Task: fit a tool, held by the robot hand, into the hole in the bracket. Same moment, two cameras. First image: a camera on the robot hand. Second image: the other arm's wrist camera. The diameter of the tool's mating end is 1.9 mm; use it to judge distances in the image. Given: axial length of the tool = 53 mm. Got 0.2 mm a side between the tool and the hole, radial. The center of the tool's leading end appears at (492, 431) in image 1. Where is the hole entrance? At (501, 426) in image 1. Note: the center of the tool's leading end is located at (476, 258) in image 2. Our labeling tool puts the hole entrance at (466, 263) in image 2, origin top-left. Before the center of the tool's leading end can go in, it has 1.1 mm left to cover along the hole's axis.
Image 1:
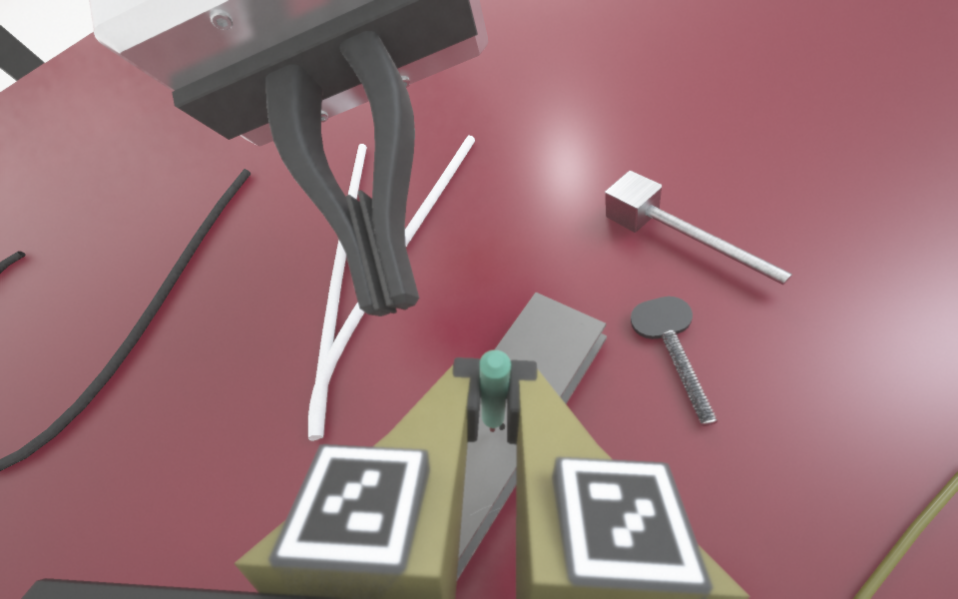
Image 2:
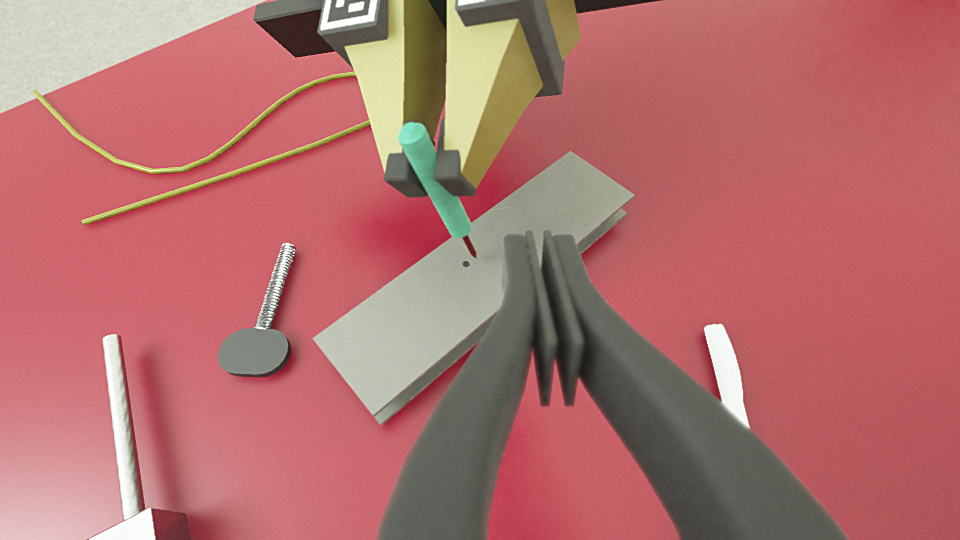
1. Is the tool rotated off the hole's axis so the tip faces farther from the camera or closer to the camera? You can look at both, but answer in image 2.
Closer

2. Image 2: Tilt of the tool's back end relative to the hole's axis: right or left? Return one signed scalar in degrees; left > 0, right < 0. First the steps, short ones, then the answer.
Tip at (476, 258)
50 mm back along its center line: (413, 137)
If it were straight, that would be at (473, 134)
The difference has a component of 61.4 px left
At about 4.45 px/mm, that's 61.4 / 4.45 = 13.8 mm
Its back end leans asin(13.8 / 50) = 16° that way, so its tip points right
=> 16

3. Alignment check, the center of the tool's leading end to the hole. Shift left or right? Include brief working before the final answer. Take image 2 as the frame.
Tip at (476, 258), hole at (466, 263)
Gap along the axis ≈ 1.1 mm
Pushed straight in, it lands at (476, 260)
Its miss has a component of 10.0 px right
Scale that way ≈ 3.16 px/mm
Offset = 10.0 / 3.16 = 3.2 mm
=> Left

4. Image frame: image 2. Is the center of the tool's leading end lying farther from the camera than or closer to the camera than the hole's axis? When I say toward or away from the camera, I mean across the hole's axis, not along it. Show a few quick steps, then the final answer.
Image 2: tip at (476, 258), hole at (466, 263)
Image 1: tip at (492, 431), hole at (501, 426)
Let g be the gap along the axis, d the offset away from image 2's camera, and s the offset to the right in image 2
s ≈ 3.2 mm
In image 2 it looks 1.5 mm out along the axis: 0.54 g + 0.84 d - 0.02 s = 1.5
In image 1 it looks 0.9 mm out along the axis: 0.35 g - 0.82 d + 0.45 s = 0.9
Solving: g = 1.1 mm, d = 1.1 mm
=> Farther
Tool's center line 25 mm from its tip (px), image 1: (493, 405)
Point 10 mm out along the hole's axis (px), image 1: (493, 417)
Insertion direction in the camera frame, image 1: [0.28, 0.52, 0.81]
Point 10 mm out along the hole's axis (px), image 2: (465, 245)
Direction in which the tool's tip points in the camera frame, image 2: [0.28, 0.53, 0.80]
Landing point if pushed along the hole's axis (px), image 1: (493, 432)

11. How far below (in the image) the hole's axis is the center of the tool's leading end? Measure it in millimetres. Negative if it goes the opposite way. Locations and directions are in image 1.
1.8

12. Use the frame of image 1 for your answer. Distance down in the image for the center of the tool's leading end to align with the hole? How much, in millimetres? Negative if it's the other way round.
-1.8
